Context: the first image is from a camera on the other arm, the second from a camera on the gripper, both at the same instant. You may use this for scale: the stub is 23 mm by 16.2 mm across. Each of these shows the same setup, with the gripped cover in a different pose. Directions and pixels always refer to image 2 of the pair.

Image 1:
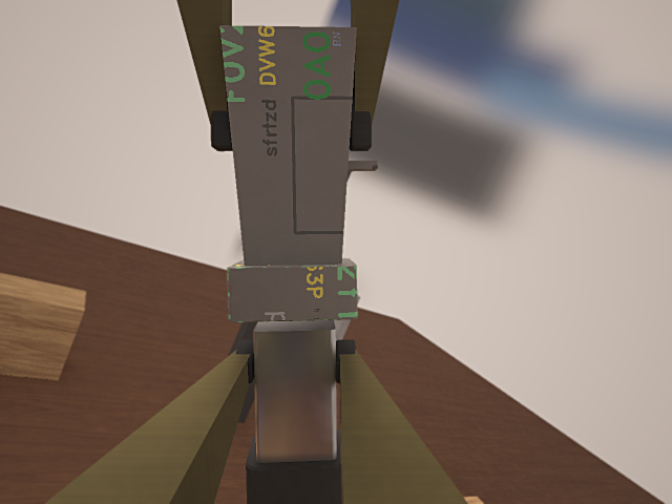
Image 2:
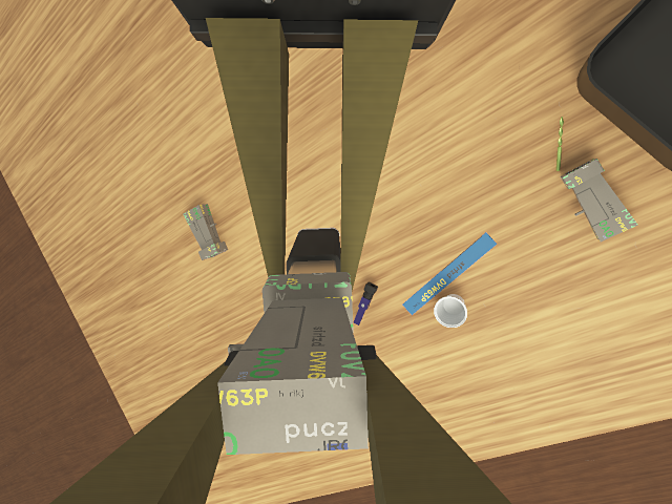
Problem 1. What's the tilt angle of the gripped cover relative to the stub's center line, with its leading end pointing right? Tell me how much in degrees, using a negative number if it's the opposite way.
0
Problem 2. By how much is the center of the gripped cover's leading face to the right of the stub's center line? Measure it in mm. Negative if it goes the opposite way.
0.0
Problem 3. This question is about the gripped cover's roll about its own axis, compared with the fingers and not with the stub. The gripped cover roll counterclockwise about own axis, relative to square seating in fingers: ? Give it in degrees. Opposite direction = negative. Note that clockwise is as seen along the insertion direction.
0
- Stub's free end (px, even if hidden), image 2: (310, 301)
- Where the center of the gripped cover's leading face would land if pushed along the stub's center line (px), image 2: (310, 301)
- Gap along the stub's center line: 4.0 mm

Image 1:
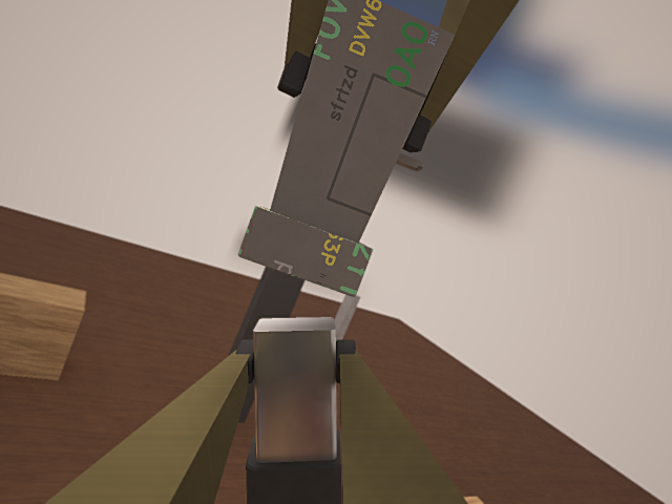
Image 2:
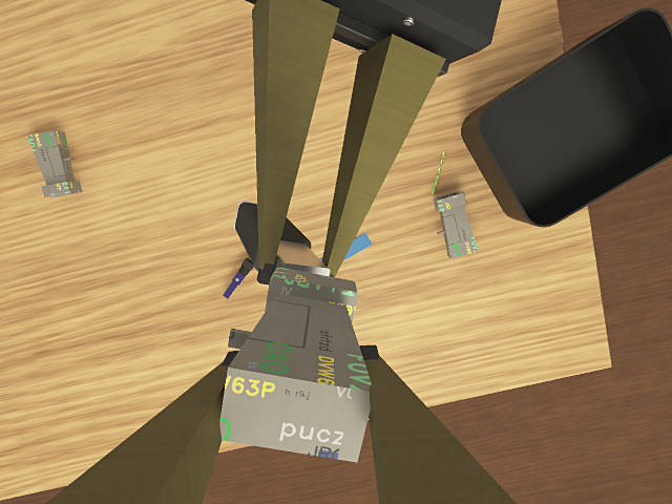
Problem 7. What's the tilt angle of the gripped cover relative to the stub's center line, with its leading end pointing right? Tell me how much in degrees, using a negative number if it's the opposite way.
20
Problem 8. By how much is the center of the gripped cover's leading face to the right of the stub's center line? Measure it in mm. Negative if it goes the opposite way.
-1.6
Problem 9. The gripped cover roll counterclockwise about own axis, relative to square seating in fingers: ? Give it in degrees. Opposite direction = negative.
-14
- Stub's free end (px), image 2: (303, 282)
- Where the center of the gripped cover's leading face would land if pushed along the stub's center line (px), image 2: (300, 289)
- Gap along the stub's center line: 15.5 mm
